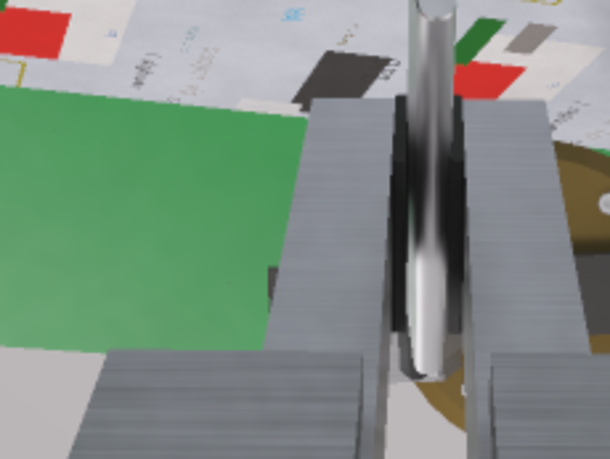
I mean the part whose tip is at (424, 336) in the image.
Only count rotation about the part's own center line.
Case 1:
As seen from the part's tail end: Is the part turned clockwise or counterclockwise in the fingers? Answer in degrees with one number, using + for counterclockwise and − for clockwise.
7
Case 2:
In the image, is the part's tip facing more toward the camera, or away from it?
Away
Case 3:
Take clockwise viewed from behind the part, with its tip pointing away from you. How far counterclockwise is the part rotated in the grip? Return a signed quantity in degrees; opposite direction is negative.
7
